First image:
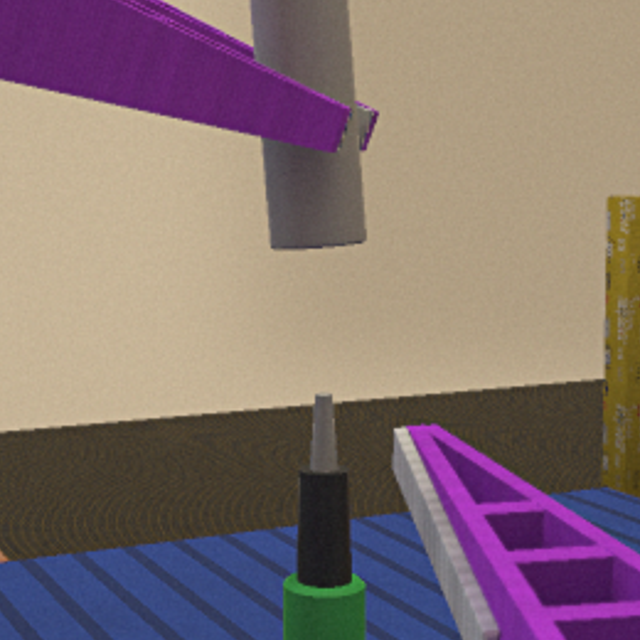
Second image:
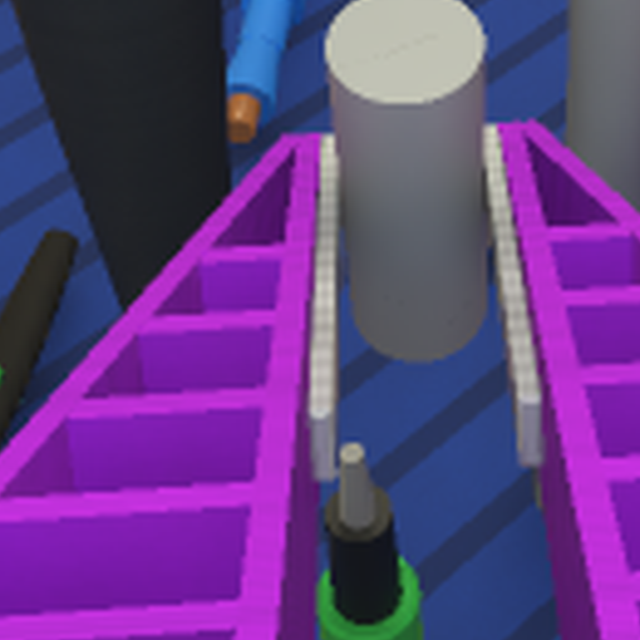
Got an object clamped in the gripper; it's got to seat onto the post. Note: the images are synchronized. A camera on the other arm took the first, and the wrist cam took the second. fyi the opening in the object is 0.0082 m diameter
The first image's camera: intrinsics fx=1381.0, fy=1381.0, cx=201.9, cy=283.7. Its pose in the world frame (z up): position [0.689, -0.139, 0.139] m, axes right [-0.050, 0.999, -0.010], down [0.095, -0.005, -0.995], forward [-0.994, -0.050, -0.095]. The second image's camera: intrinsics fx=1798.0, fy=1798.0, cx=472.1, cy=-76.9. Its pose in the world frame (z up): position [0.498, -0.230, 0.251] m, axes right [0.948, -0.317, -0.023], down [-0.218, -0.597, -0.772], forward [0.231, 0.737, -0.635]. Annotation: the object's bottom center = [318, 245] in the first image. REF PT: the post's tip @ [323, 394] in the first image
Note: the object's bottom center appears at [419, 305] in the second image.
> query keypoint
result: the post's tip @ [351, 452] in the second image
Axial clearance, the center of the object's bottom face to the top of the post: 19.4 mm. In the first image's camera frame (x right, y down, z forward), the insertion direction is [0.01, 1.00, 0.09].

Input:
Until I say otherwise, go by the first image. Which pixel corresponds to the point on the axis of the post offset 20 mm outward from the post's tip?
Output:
[323, 237]
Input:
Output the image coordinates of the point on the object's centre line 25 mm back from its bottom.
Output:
[301, 36]
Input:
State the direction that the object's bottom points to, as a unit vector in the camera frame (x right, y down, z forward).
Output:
[0.09, 0.99, 0.08]
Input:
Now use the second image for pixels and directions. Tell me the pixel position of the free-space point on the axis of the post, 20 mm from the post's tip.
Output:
[336, 315]
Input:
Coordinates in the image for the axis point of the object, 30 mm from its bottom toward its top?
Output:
[406, 74]
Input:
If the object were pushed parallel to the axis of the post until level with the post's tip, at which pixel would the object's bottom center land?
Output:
[428, 438]
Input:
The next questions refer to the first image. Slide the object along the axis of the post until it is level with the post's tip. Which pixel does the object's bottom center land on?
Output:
[319, 404]
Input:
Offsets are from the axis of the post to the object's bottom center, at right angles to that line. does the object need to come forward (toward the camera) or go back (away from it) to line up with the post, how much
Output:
back, 7 mm
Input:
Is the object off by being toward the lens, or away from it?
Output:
Toward the lens, 7 mm.
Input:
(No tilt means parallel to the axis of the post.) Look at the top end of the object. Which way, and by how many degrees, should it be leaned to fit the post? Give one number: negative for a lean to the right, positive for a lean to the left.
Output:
-4.5°
